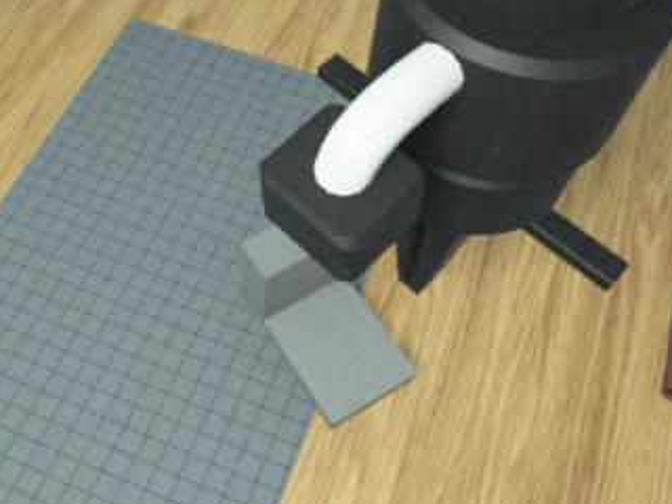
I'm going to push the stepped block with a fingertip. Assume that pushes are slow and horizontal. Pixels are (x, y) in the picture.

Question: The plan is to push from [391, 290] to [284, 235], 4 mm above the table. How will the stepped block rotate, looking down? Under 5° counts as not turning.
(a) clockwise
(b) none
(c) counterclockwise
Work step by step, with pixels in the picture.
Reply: In the picture, it goes mostly left.
The center of mass is at [308, 291]. Projected to the push's height, it's at [306, 305].
The push's line passes above the center of mass.
Pushing left, above the center of mass, turns it counterclockwise.
Answer: c
